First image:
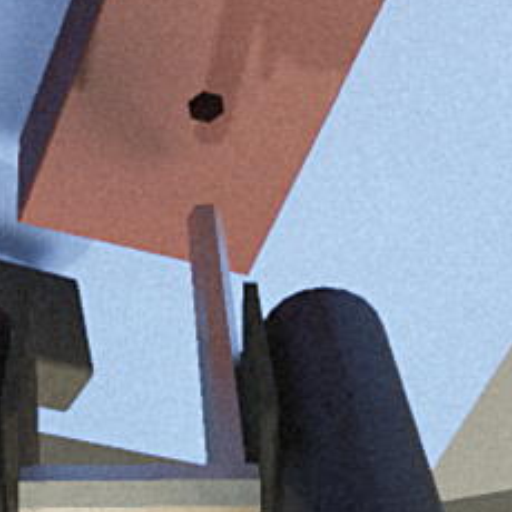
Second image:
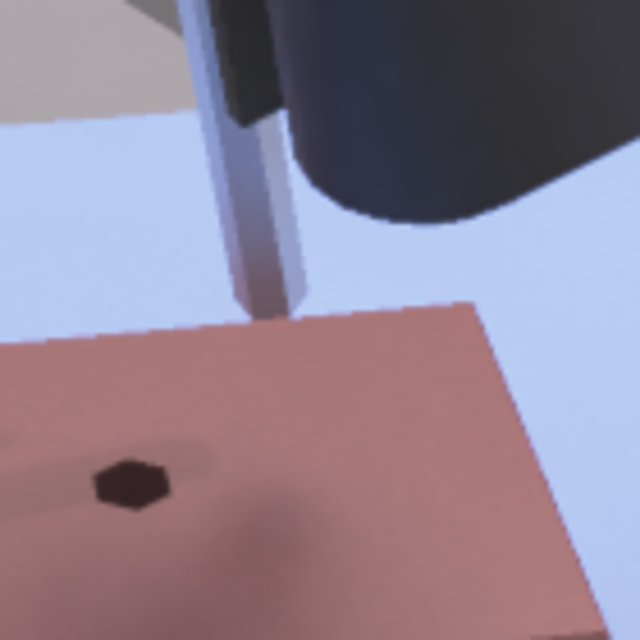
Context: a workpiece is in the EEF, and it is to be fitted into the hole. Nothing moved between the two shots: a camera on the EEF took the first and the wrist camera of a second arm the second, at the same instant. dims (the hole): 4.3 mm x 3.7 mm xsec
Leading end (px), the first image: [204, 217]
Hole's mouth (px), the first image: [206, 107]
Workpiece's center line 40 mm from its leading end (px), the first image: [229, 452]
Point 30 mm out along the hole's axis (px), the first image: [239, 296]
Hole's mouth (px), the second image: [131, 484]
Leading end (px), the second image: [272, 299]
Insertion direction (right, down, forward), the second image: [-0.04, 0.81, 0.59]
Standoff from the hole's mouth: 10 mm
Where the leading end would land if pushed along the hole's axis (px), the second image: [267, 451]
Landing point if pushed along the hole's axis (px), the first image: [195, 162]

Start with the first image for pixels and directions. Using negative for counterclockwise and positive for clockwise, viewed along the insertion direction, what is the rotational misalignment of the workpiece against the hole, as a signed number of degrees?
-19°

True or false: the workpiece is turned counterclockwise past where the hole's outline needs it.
True

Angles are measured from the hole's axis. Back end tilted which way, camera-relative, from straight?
Toward the camera.

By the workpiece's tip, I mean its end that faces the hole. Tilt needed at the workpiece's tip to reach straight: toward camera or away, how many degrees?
Toward, 12°

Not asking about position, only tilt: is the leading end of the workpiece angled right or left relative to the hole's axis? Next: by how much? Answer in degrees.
Right, 1°

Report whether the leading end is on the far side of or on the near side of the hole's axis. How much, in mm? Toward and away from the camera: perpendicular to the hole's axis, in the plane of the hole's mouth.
Far side, 7 mm

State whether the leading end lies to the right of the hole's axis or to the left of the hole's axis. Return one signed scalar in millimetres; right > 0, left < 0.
-2

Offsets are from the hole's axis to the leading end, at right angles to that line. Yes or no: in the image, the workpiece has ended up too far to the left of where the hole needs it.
Yes

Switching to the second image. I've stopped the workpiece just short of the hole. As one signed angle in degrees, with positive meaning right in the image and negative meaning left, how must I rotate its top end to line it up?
9°

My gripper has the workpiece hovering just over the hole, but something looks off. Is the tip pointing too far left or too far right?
Too far right.

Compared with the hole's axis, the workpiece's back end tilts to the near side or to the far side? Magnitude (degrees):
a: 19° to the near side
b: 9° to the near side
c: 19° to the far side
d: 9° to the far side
b

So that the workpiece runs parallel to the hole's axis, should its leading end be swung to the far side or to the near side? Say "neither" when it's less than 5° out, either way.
Near side
